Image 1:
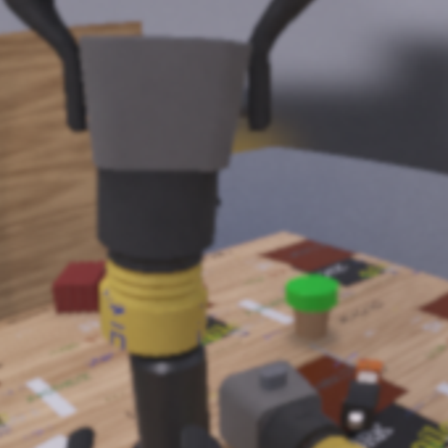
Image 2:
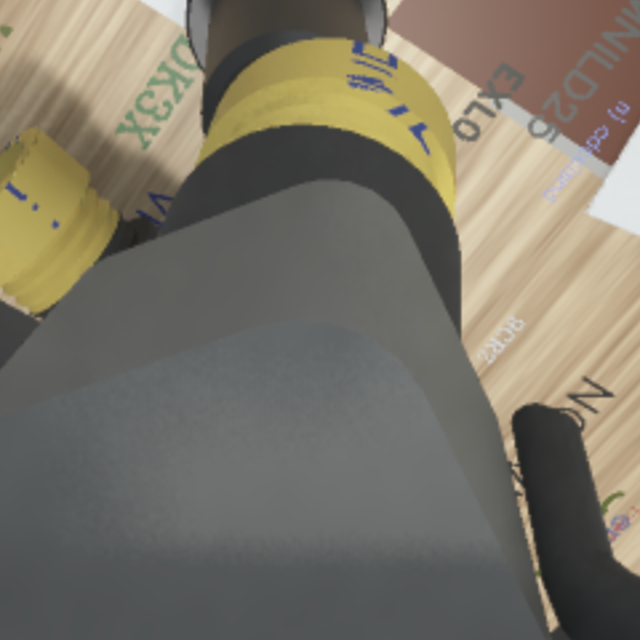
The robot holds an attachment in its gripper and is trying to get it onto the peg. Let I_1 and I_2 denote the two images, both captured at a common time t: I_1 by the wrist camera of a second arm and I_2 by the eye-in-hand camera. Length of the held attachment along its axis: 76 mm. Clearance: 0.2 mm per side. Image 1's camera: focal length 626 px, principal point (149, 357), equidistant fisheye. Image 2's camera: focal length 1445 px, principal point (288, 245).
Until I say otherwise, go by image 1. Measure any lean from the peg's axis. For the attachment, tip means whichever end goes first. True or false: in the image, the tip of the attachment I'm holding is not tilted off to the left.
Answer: False
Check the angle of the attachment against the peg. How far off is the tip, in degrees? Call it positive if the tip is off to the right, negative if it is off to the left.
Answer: -6°
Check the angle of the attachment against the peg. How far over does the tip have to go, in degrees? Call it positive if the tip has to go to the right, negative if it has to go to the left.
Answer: +6°
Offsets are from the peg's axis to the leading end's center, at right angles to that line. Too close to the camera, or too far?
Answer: Too far.
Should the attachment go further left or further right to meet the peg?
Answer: right
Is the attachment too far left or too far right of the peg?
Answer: left
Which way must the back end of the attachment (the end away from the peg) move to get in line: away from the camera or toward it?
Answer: Away from the camera
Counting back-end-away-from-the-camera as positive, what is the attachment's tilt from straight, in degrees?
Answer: -3 degrees
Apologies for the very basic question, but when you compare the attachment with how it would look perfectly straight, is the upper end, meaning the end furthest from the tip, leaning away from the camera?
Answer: No
